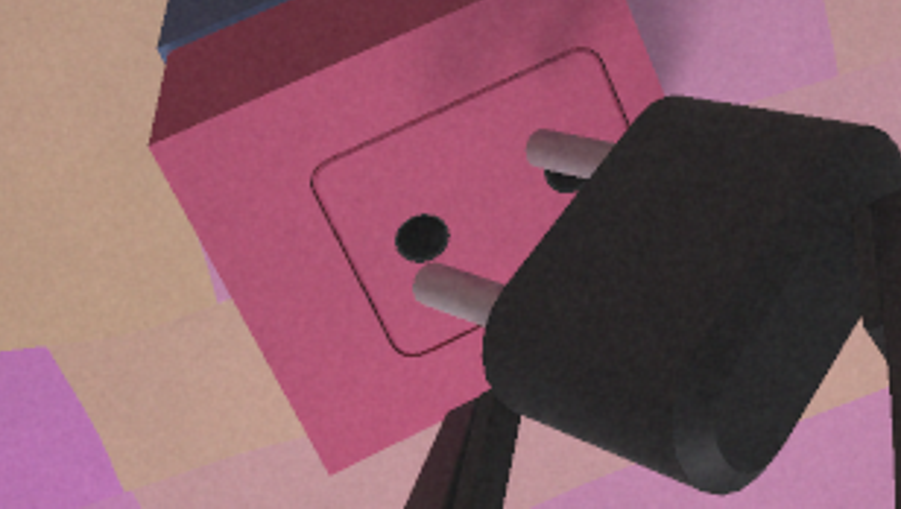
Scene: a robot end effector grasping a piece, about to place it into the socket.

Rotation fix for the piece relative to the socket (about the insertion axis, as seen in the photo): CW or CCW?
CW

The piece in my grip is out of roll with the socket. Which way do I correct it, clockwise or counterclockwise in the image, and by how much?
Clockwise, by 12°.

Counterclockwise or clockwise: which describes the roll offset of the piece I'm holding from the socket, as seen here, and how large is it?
Counterclockwise, 12°.

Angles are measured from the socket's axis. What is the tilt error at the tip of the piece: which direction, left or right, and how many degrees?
Left, 32°

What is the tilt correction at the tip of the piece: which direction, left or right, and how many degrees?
Right, 32°

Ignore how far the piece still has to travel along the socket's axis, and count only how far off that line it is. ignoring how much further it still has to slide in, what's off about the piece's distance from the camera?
it's too close

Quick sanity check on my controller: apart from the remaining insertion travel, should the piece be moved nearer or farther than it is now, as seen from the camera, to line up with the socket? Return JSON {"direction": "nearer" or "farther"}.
{"direction": "farther"}

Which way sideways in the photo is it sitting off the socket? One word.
left

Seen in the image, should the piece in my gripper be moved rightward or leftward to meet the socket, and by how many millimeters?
Rightward, 1.5 mm

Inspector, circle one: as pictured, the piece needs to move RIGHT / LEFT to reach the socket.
Right

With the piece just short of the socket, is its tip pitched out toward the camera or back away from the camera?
Back away from the camera
